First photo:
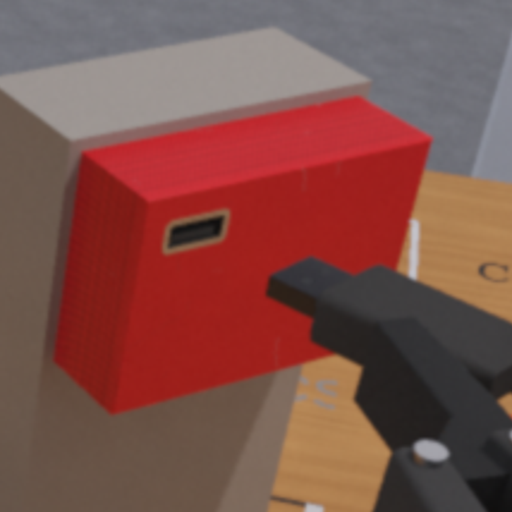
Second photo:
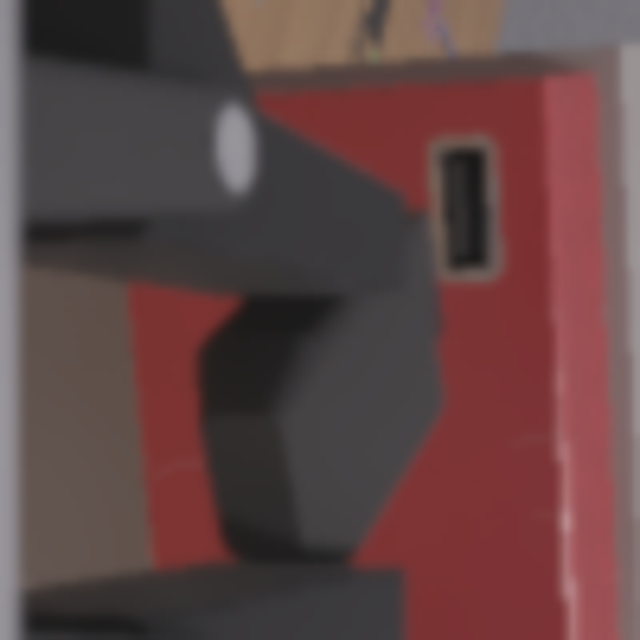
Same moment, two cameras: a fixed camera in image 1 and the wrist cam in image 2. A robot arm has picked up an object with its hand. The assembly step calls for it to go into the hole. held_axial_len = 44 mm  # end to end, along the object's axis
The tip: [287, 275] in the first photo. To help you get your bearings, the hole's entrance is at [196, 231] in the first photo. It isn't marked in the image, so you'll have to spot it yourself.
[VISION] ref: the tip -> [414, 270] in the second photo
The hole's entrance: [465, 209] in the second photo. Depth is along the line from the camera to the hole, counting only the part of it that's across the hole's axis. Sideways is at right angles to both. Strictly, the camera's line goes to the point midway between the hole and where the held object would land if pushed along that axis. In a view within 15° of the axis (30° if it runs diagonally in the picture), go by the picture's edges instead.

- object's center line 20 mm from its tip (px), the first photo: [383, 320]
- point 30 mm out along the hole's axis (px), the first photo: [299, 308]
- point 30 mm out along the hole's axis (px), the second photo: [366, 241]
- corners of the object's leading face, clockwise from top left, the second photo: [381, 208], [429, 206], [446, 331], [399, 332]
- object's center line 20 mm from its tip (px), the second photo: [349, 357]
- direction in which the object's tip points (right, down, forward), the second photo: [0.28, -0.43, 0.86]
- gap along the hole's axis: 21.9 mm
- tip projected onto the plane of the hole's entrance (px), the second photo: [481, 243]
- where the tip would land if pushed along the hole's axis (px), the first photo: [212, 221]

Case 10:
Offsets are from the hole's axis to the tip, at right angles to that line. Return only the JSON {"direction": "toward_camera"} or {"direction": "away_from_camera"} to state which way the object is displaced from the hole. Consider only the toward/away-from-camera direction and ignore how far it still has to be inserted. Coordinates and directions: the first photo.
{"direction": "away_from_camera"}

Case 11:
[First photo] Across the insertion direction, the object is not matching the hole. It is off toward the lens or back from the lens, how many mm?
Back from the lens, 1.9 mm.

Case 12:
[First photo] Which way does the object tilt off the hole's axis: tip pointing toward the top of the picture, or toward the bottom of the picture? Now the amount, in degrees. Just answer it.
9° down

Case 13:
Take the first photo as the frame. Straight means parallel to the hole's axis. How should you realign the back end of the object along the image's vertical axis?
Tilt it down

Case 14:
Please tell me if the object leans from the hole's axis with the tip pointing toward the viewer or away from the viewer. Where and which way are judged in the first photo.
toward

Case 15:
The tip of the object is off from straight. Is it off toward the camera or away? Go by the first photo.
toward
